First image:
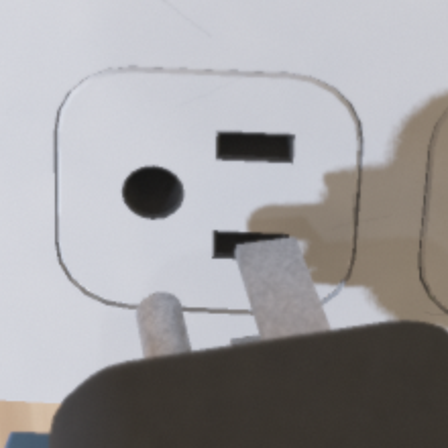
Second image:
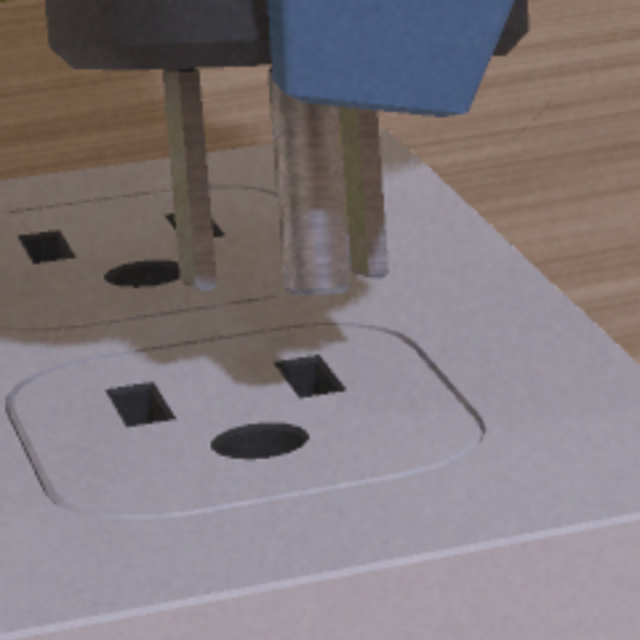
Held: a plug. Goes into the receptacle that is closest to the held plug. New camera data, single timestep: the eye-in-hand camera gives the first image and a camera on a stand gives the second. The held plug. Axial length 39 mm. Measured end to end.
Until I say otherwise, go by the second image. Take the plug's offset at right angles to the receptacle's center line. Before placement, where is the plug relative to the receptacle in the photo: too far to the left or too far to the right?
It's too far to the right.
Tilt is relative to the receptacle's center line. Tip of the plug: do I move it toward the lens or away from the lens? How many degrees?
Away from the lens, 14°
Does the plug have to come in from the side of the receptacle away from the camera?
Yes
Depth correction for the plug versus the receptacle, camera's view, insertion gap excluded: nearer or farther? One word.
nearer
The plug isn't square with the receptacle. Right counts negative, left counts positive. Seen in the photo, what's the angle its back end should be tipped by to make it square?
2°
